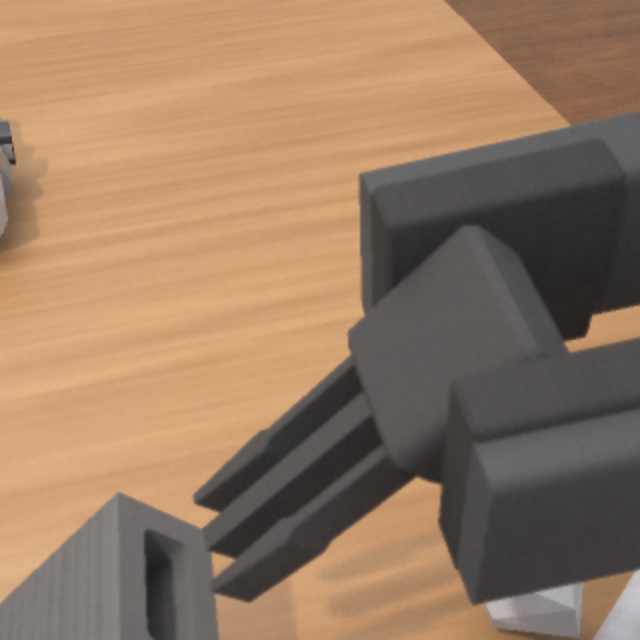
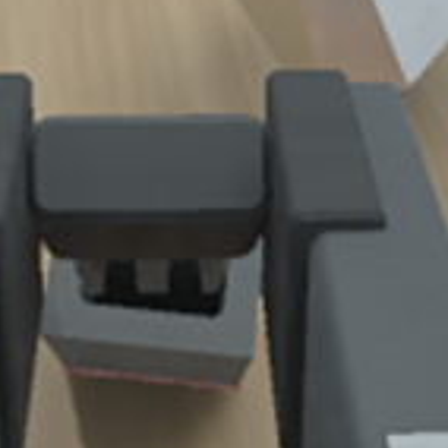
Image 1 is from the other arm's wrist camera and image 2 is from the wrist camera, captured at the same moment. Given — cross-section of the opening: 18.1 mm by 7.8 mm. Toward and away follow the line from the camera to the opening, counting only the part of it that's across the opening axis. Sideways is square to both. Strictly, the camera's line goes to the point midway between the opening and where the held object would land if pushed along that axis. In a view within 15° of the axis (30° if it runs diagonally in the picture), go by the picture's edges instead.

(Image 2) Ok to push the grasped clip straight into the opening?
Not yet. Turn the grasped clip 7.1 degrees clockwise, as seen from its rear end. Then slide it straight in.
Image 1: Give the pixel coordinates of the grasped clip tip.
[220, 547]
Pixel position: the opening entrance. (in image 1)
[169, 589]
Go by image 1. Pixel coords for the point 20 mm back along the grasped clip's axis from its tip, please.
[329, 458]
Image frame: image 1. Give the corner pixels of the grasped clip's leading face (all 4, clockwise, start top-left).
[192, 493], [229, 506], [250, 603], [211, 592]
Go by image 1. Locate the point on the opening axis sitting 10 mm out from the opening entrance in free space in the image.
[216, 550]
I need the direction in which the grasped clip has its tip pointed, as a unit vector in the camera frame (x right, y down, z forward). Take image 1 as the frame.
[-0.62, 0.55, 0.56]
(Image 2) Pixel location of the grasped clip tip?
[152, 265]
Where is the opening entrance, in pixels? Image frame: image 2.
[154, 280]
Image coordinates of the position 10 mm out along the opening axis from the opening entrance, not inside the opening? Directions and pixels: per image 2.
[152, 266]
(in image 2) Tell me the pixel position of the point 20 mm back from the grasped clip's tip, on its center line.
[151, 232]
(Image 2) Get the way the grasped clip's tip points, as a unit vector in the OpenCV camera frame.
[-0.03, 0.30, 0.95]
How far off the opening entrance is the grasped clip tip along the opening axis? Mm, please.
10.9 mm
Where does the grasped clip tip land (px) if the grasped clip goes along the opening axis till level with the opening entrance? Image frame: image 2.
[153, 280]
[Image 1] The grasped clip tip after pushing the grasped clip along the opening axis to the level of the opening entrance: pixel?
[169, 589]
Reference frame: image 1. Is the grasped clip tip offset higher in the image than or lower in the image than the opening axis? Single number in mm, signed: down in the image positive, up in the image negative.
0.0
